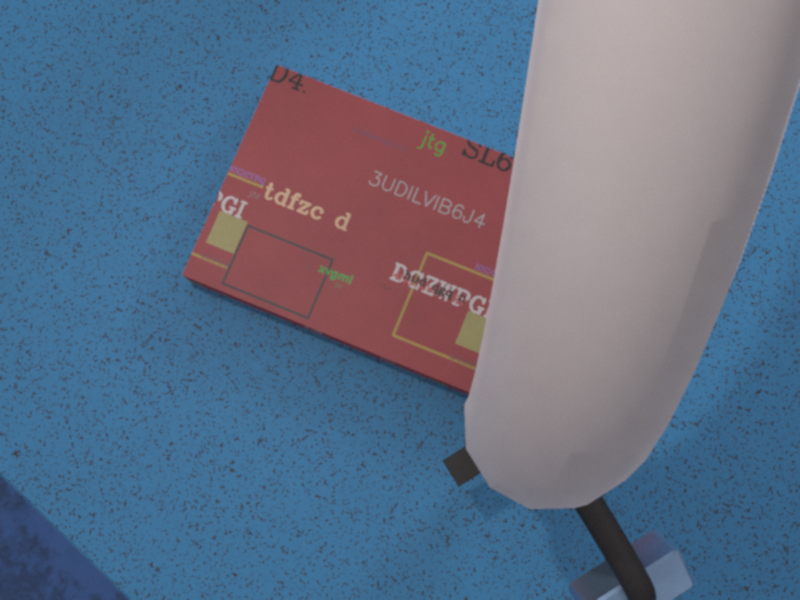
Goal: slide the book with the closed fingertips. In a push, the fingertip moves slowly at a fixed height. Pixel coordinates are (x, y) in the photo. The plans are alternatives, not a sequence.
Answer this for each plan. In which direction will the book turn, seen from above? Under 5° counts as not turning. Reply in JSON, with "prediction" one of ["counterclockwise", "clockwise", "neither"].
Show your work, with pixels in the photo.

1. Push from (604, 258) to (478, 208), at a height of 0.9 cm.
Center of mass: (390, 236)
Looking along the push, its line passes 3.8 cm right of the center of mass.
Pushing on the right turns it counterclockwise.
Answer: {"prediction": "counterclockwise"}

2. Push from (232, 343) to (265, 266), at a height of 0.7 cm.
Center of mass: (390, 236)
Looking along the push, its line passes 6.6 cm left of the center of mass.
Pushing on the left turns it clockwise.
Answer: {"prediction": "clockwise"}

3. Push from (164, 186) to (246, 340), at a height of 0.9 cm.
Center of mass: (390, 236)
Looking along the push, its line passes 11.0 cm right of the center of mass.
Pushing on the right turns it counterclockwise.
Answer: {"prediction": "counterclockwise"}

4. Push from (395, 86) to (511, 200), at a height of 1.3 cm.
Center of mass: (390, 236)
Looking along the push, its line passes 7.0 cm left of the center of mass.
Pushing on the left turns it clockwise.
Answer: {"prediction": "clockwise"}

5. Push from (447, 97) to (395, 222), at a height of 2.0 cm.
Center of mass: (390, 236)
The line of the push goes through the center of mass.
That leaves almost no lever to turn it.
Answer: {"prediction": "neither"}

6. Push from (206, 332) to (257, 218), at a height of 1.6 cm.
Center of mass: (390, 236)
Looking along the push, its line passes 8.1 cm left of the center of mass.
Pushing on the left turns it clockwise.
Answer: {"prediction": "clockwise"}
